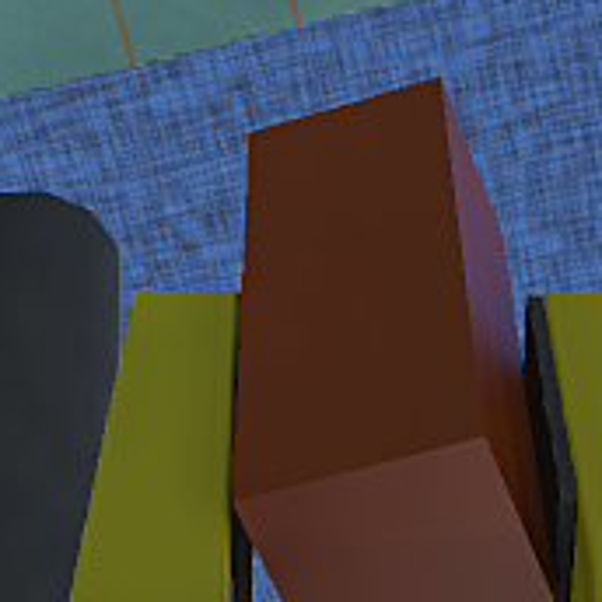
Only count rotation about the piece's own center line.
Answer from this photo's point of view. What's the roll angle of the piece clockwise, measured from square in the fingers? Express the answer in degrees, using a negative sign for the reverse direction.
-20
